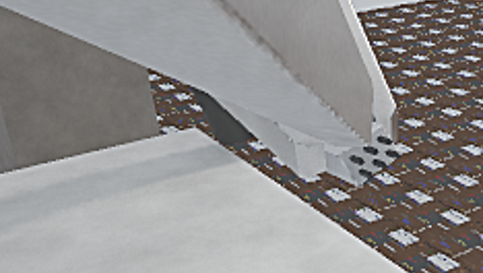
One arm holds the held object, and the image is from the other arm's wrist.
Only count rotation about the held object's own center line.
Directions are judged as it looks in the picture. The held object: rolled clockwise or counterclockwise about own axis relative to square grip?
counterclockwise
